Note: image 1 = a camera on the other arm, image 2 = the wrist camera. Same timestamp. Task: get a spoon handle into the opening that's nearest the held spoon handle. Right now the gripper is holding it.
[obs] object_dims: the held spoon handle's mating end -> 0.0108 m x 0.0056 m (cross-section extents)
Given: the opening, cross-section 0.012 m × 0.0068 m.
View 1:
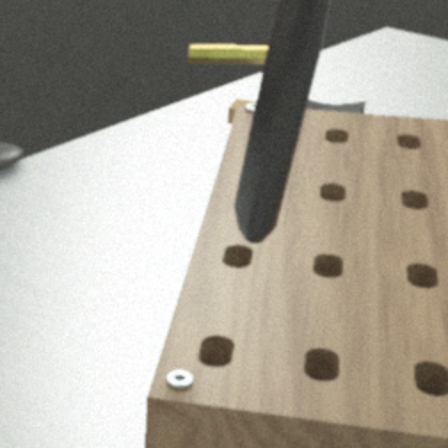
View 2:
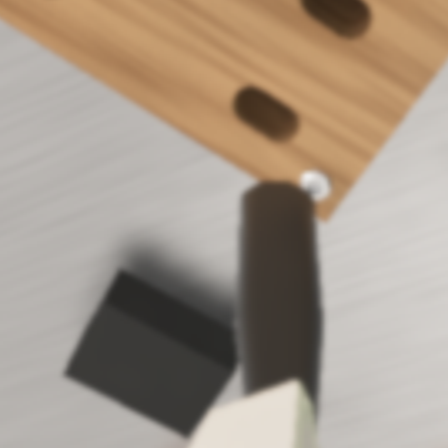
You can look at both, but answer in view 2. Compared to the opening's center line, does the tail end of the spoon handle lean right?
Yes
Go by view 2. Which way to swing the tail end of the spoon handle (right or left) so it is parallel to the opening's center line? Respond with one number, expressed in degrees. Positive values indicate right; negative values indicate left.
-7.4
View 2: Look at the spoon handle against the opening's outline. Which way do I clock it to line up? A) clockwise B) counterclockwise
A
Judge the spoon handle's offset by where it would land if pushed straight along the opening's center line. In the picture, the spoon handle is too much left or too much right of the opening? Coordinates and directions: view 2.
Too much right
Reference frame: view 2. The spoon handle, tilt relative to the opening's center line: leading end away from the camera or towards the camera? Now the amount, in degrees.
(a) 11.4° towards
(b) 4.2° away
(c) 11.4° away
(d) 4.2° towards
b
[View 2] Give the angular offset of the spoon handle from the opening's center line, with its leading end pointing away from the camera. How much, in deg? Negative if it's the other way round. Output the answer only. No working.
+4.2
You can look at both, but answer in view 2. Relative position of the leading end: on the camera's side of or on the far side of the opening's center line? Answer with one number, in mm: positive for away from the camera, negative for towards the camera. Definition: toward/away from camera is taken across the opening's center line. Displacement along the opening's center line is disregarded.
-3.1
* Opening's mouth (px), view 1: [216, 351]
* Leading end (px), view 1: [250, 233]
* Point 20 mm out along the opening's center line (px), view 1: [225, 263]
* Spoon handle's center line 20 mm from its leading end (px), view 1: [274, 132]
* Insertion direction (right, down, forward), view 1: [0.01, 0.81, 0.59]
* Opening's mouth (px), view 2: [266, 114]
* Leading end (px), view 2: [277, 191]
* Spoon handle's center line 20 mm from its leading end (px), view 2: [278, 260]
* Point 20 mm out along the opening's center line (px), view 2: [247, 171]
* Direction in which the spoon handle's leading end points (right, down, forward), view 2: [-0.03, -0.64, 0.77]
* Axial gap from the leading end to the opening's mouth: 28.6 mm
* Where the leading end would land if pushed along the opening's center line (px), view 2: [300, 107]
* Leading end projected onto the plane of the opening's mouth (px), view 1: [235, 364]
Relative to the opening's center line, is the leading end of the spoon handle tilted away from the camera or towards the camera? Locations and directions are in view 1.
Away
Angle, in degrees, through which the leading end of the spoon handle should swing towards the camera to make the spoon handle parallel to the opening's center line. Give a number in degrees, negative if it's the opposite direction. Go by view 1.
+6.4
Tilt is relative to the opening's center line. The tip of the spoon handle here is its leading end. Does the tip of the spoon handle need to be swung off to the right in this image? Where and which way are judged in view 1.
Yes.
